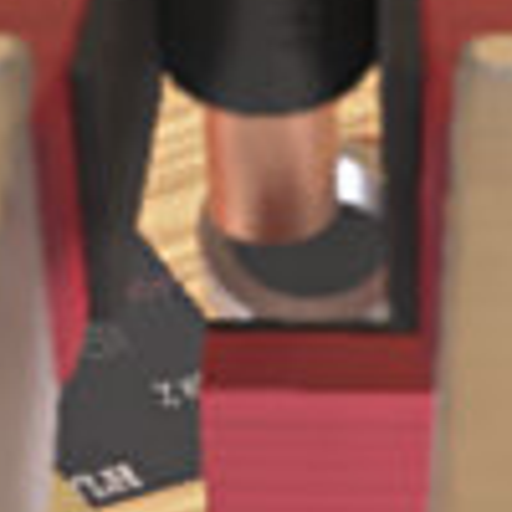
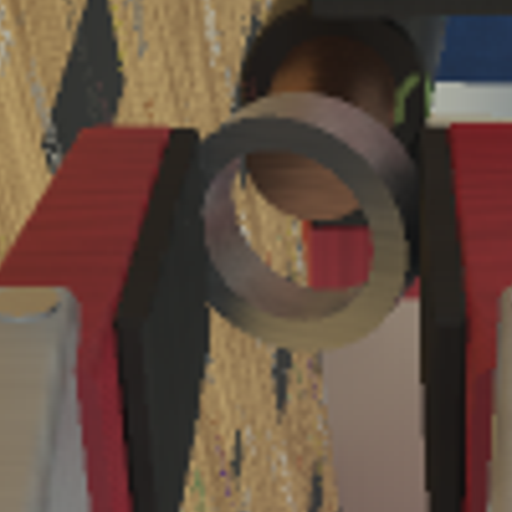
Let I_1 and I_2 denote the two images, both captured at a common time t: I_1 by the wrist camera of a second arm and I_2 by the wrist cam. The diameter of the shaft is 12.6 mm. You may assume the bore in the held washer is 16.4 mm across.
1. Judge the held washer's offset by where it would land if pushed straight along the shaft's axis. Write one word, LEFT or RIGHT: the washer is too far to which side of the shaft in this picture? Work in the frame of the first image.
RIGHT
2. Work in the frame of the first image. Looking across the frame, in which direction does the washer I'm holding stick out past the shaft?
To the right.
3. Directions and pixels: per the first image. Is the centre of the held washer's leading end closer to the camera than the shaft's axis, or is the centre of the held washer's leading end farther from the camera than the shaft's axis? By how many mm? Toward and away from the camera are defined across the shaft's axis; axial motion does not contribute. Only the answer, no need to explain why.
closer, 0.7 mm
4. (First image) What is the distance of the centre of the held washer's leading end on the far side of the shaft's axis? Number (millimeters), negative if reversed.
-0.7
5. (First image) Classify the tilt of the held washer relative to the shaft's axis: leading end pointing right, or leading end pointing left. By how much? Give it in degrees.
left, 1°
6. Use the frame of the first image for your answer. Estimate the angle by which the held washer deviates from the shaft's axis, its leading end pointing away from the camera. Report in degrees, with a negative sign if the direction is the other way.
-15
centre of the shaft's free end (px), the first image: (273, 198)
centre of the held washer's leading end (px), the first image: (312, 226)
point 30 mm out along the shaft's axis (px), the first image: (280, 406)
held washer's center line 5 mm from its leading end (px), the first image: (313, 252)
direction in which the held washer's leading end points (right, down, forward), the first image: [0.00, -0.65, -0.76]
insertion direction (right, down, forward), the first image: [0.00, -0.83, -0.56]
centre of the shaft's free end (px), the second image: (312, 158)
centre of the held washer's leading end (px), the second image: (314, 208)
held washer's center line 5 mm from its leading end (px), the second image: (293, 229)
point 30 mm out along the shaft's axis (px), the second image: (263, 305)
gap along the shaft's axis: 3.0 mm
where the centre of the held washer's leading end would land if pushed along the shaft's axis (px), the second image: (319, 195)
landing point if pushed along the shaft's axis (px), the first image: (311, 202)
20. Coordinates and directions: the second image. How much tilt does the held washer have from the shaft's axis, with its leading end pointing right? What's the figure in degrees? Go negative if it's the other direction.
15
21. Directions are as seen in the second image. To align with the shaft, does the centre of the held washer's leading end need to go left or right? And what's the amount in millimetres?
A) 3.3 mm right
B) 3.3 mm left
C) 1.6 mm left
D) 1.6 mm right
C
